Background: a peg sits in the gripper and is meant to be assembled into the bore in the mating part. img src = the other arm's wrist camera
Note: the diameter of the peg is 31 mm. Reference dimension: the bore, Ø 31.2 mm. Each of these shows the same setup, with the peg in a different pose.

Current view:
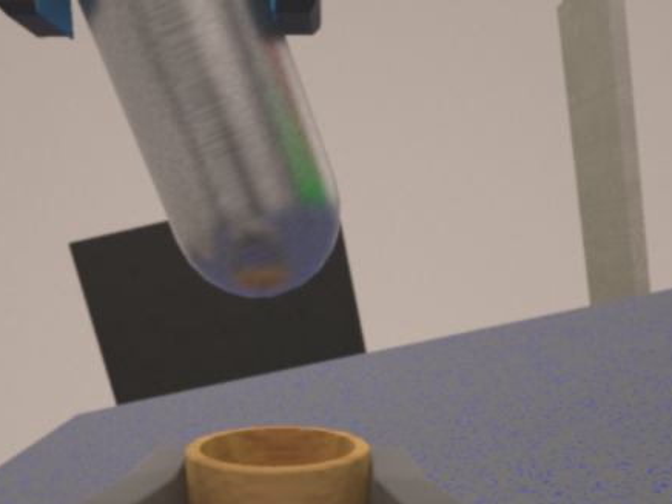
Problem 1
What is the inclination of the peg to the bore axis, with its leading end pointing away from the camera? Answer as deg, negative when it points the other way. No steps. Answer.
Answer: -1

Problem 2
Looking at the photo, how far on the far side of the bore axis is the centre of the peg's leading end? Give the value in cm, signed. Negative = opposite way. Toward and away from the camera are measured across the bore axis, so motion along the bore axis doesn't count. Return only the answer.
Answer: -0.2

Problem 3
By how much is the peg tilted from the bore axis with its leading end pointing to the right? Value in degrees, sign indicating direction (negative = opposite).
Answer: +21
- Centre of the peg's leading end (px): (286,290)
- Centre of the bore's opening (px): (278,445)

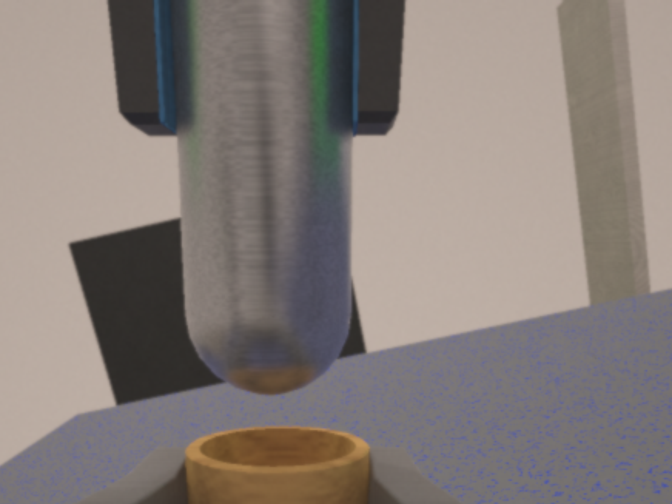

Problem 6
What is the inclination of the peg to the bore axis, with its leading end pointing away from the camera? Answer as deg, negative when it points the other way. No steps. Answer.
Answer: 0

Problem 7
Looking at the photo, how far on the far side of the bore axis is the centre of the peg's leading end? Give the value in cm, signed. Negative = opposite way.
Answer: -0.2

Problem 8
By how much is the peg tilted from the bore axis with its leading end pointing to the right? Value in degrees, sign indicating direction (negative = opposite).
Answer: 0
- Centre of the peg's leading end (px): (270,392)
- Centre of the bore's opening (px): (278,445)

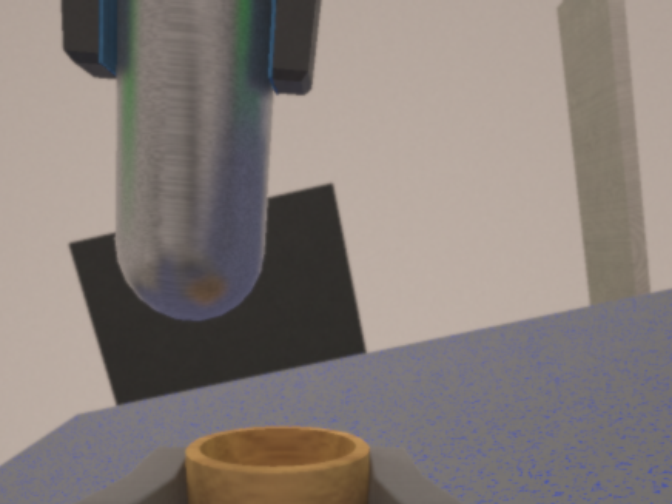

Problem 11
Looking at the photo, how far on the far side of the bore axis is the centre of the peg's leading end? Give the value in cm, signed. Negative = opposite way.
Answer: +2.1

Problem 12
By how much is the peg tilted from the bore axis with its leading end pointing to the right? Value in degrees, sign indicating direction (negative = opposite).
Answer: -5
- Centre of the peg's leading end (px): (188,318)
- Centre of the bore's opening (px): (278,445)

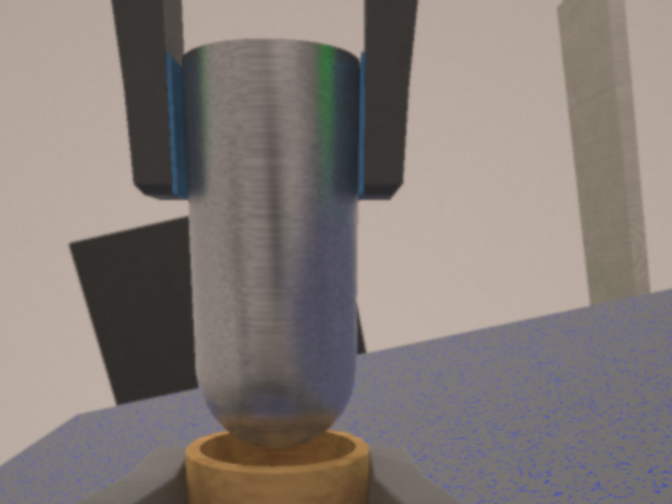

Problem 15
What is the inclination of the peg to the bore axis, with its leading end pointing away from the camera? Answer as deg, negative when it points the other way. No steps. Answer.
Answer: 0

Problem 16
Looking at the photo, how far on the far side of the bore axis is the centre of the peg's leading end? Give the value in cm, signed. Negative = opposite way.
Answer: 0.0

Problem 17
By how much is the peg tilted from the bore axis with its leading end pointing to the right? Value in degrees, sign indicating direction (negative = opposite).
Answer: 0
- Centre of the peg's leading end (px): (278,444)
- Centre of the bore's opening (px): (278,445)

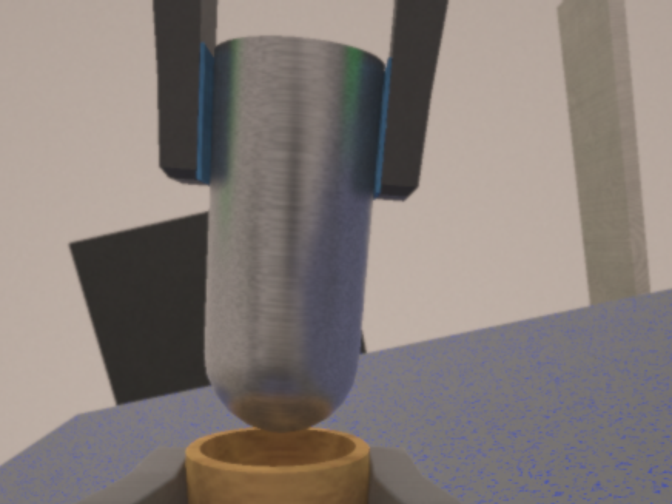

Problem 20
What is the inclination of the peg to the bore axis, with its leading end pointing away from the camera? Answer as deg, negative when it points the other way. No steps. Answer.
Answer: +1

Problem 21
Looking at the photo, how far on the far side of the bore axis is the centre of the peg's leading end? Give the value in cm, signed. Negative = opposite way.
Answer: +0.6

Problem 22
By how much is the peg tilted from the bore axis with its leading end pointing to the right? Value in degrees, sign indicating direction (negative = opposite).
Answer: -4
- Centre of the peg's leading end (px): (277,429)
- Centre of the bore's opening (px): (278,445)

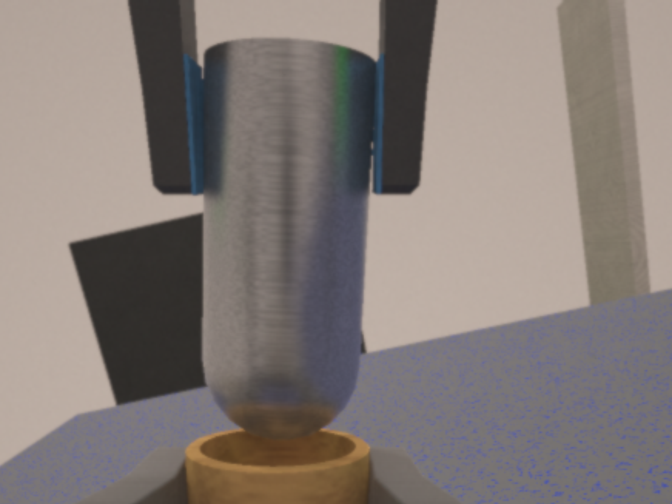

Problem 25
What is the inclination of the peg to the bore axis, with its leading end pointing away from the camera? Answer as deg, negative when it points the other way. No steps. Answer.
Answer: 0

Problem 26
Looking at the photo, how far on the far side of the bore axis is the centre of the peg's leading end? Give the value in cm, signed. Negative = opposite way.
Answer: +0.3

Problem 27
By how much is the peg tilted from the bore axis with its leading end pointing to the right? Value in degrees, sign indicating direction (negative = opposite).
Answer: -3
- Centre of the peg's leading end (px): (279,436)
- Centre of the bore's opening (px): (278,445)

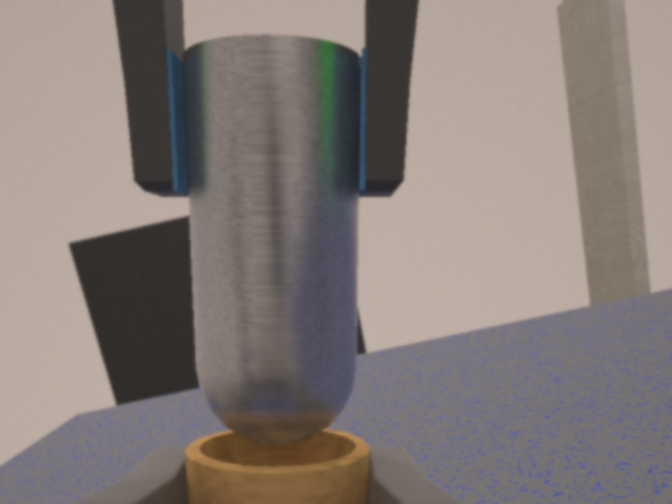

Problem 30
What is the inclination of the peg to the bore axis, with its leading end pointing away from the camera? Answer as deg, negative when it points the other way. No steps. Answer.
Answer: 0

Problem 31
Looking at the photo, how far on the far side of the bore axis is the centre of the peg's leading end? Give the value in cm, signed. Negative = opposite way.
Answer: 0.0

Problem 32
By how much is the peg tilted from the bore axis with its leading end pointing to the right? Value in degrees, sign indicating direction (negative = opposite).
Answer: 0
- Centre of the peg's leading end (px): (278,441)
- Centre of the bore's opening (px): (278,445)

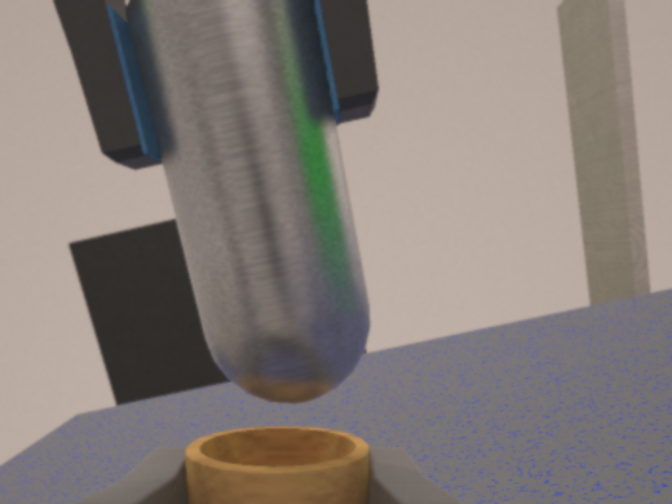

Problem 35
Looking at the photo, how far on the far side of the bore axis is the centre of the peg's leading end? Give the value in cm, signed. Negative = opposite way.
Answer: -0.5

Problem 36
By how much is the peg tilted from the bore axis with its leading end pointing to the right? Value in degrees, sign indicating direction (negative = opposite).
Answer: +12
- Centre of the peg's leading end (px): (304,399)
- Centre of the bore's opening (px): (278,445)
